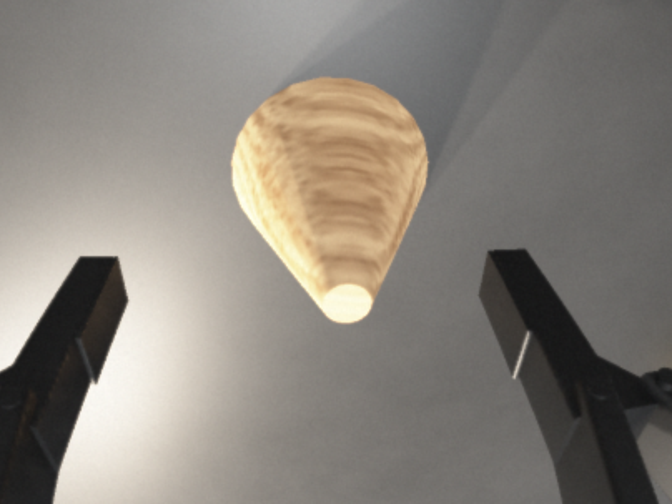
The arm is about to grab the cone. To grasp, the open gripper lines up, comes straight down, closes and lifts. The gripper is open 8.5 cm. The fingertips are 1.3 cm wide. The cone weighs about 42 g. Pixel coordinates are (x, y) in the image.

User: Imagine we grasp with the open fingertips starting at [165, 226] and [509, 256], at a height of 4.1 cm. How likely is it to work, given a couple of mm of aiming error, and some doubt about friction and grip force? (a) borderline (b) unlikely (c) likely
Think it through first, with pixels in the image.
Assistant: Way in: clear.
The fingers overlap it by 2.2 cm from their tips.
Width at the pads: 2.6 cm
Once gripped, the pads press on it about 20° from head-on.
Weight: about 42 g
Center of mass: [334, 201], 0.1 cm horizontally from the middle of where it's gripped
The pads can hold that.
Answer: c
